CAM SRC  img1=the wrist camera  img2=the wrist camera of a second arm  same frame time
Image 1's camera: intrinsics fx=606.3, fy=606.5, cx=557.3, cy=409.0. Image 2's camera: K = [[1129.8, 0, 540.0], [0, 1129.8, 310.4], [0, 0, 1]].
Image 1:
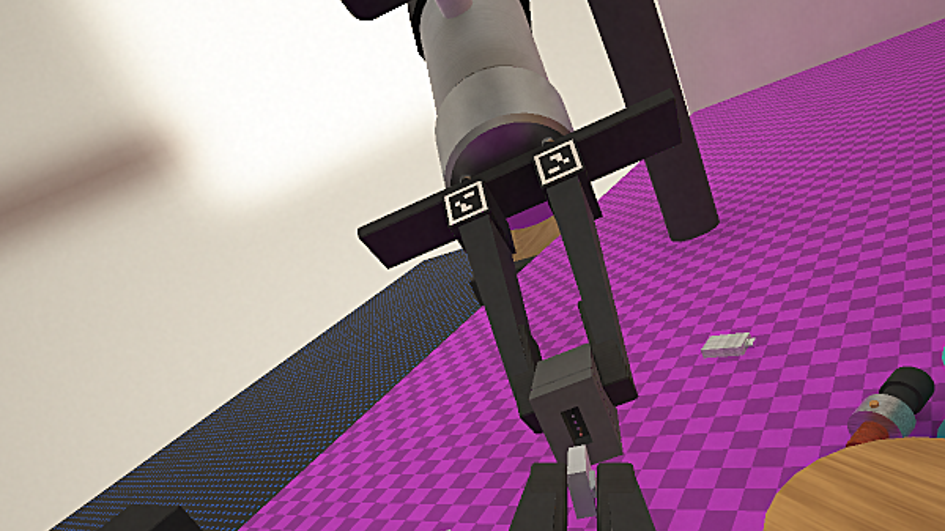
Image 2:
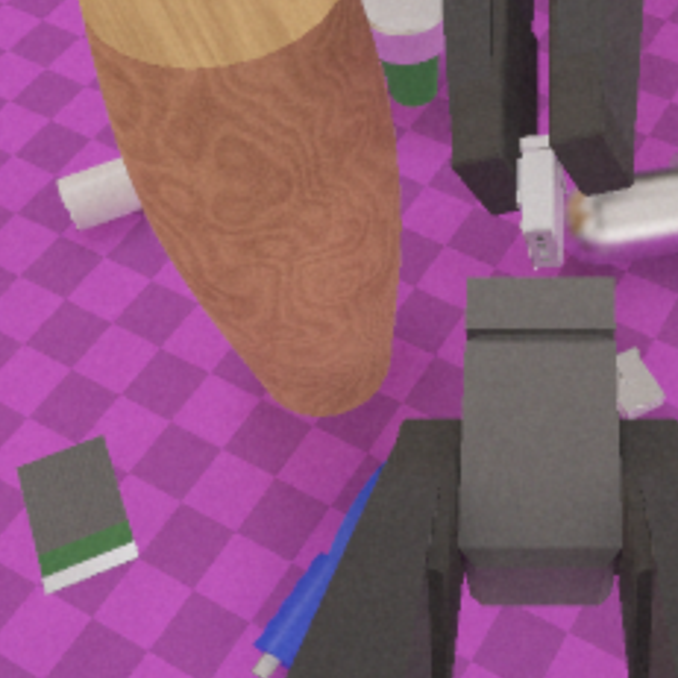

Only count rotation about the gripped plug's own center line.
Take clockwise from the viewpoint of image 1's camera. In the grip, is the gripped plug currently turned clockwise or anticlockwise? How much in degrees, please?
Anticlockwise, 13°

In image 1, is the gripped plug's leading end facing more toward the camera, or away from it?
Away
